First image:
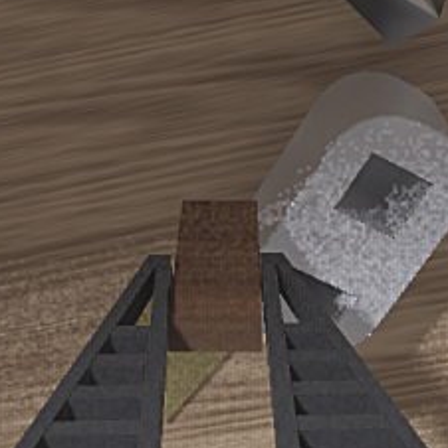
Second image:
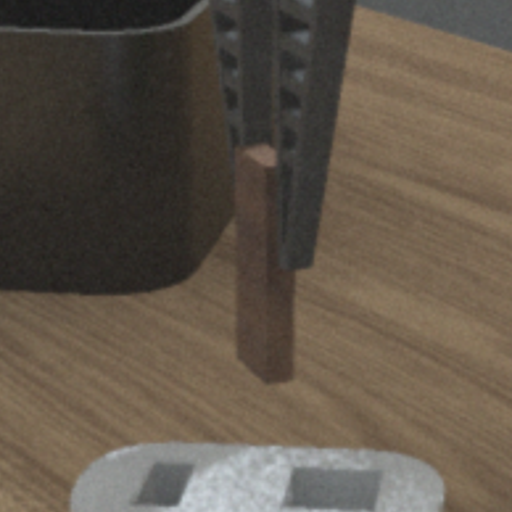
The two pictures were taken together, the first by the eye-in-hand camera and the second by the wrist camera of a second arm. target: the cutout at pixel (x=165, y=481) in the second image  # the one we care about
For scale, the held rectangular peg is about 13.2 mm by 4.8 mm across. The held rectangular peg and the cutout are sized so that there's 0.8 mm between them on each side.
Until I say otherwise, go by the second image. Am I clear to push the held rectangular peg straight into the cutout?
Not yet. Turn the held rectangular peg 30 deg clockwise, as seen from its tail end. Move the held rectangular peg 15.2 mm left and 24.6 mm closer to the camera. Then push it straight in.
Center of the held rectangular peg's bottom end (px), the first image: (219, 212)
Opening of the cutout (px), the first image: (314, 294)
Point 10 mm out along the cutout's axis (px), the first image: (320, 327)
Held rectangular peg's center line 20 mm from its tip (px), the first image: (217, 276)
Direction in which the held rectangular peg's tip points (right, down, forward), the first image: [0.01, -0.32, 0.95]
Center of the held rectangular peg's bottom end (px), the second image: (264, 369)
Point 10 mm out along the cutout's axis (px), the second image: (164, 418)
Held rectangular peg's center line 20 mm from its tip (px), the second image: (264, 248)
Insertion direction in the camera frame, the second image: [-0.02, 0.97, 0.25]
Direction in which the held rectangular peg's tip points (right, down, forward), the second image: [-0.02, 0.98, 0.22]
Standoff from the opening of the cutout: 7.0 mm
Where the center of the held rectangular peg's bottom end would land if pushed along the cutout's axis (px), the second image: (265, 410)
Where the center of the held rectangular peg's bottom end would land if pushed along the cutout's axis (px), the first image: (219, 192)
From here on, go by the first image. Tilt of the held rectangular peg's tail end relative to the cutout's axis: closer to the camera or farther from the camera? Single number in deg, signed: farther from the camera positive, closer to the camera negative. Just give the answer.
-1
